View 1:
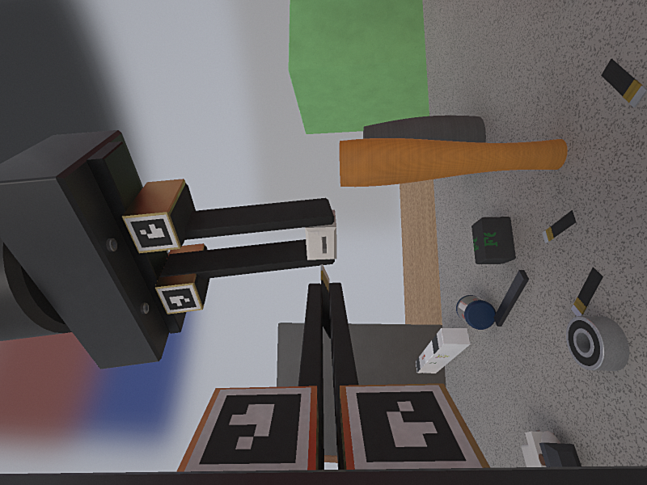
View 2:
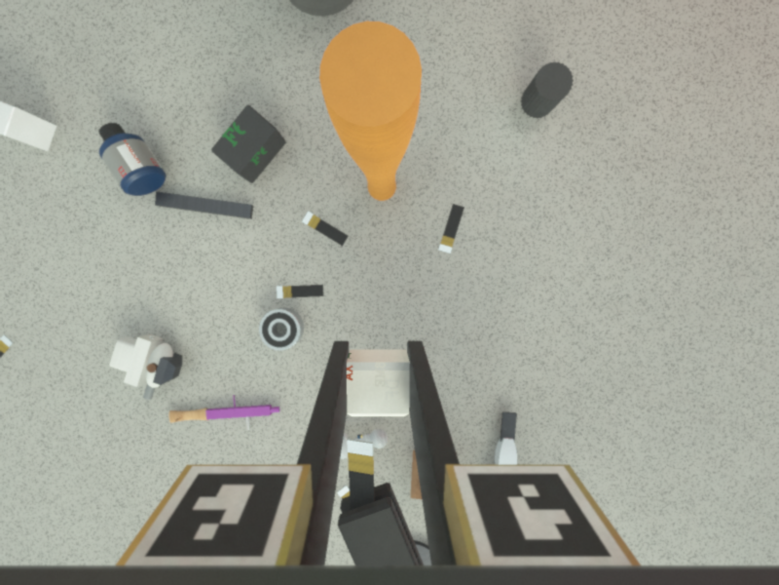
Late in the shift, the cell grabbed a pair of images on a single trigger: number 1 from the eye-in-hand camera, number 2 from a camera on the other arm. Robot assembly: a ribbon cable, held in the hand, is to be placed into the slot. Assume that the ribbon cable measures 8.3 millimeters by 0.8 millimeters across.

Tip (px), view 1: x=325, y=271
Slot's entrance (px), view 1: x=324, y=245
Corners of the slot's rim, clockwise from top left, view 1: x=322, y=237, x=326, y=236, x=326, y=253, x=322, y=253
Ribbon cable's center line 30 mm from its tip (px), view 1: x=326, y=326
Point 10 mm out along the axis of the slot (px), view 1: x=325, y=259
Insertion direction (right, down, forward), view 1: [0.00, -0.59, 0.81]
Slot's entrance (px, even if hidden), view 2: x=378, y=406
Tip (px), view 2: x=360, y=441
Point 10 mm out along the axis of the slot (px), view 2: x=378, y=437
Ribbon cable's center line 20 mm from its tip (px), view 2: x=362, y=501
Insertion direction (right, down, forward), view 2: [0.00, -0.99, -0.13]
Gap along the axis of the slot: 11 mm
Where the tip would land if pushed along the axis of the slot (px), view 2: x=359, y=406
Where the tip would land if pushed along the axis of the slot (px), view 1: x=324, y=255
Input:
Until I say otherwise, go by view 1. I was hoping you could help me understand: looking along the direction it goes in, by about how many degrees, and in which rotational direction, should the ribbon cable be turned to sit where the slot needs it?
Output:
19° clockwise
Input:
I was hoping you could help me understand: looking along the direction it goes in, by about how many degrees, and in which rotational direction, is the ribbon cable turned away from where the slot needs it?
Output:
19° counterclockwise
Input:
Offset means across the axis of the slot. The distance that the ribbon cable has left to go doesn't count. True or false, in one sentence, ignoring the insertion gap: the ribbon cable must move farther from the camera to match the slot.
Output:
False, it must not move farther from the camera.
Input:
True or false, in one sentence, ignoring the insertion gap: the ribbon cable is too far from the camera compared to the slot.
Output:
True, it is too far from the camera.
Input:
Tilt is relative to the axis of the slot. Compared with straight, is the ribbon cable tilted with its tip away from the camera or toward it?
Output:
It's tilted with its tip away from the camera.
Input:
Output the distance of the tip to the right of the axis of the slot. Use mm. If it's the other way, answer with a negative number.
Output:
0
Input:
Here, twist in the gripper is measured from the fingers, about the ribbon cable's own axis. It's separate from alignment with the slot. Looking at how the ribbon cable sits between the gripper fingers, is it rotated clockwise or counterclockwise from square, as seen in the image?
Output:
Counterclockwise
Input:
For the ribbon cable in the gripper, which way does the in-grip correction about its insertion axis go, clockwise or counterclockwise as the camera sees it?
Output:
clockwise
